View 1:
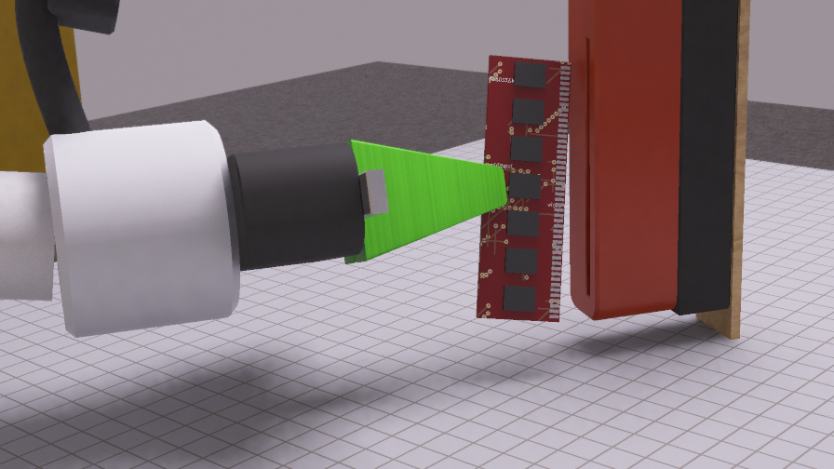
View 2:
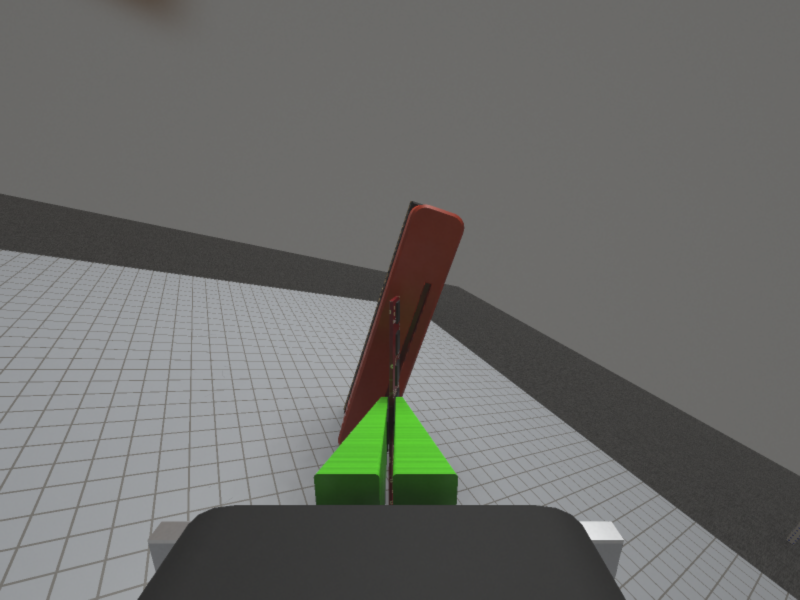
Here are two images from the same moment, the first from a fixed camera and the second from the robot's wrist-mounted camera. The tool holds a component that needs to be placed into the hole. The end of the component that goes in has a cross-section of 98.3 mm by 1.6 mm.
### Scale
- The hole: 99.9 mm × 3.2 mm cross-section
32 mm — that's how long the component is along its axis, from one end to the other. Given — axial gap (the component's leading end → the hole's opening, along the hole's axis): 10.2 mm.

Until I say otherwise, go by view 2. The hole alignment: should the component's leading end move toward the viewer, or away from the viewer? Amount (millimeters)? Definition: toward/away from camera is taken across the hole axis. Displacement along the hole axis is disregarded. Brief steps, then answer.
View 2: leading end at [397, 390], hole at [397, 369]
View 1: leading end at [564, 191], hole at [587, 171]
Let g be the gap along the axis, d the offset away from view 2's camera, and s the offset to the right in view 2
s ≈ 0.0 mm
In view 2 it looks 10.6 mm out along the axis: 0.46 g + 0.89 d = 10.6
In view 1 it looks 9.3 mm out along the axis: 0.92 g - 0.02 d - 0.39 s = 9.3
Solving: g = 10.3 mm, d = 6.6 mm
Answer: 6.6 mm toward

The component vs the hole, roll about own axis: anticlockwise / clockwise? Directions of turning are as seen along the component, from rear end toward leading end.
anticlockwise

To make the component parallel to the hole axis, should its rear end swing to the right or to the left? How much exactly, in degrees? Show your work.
Leading end at [397, 390]
30 mm back along its center line: [391, 416]
If it were straight, that would be at [396, 428]
The difference has a component of 5.8 px to the left
At about 2.35 px/mm, that's 5.8 / 2.35 = 2.5 mm
Its rear end leans asin(2.5 / 30) = 5° that way, so its leading end points to the right
Answer: 5° right

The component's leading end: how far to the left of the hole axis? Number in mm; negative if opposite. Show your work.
Leading end at [397, 390], hole at [397, 369]
Gap along the axis ≈ 10.2 mm
Pushed straight in, it lands at [397, 380]
Its miss has a component of 0.1 px to the left
Scale that way ≈ 1.84 px/mm
Offset = 0.1 / 1.84 = 0.1 mm
Answer: +0.1

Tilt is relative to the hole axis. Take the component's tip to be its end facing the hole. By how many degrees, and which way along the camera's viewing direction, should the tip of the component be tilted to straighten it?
11° toward the camera

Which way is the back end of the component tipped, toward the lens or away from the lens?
Toward the lens
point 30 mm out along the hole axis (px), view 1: [513, 179]
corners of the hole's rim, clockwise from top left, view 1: [585, 41], [589, 42], [589, 294], [586, 292]
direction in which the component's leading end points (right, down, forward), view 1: [0.98, 0.06, 0.18]
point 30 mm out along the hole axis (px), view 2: [397, 400]
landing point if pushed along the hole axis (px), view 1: [589, 188]
